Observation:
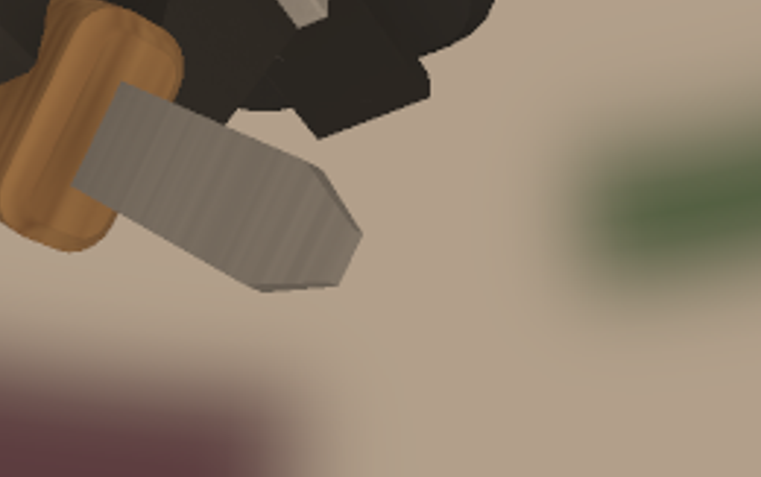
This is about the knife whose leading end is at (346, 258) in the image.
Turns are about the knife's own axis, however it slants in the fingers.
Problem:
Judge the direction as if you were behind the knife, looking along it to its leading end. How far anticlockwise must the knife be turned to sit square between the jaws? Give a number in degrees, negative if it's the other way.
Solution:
17
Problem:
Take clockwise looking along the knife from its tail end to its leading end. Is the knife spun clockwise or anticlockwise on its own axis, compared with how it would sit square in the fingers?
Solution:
Clockwise
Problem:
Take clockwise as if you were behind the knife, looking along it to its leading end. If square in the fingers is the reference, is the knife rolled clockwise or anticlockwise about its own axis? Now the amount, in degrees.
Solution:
Clockwise, 17°
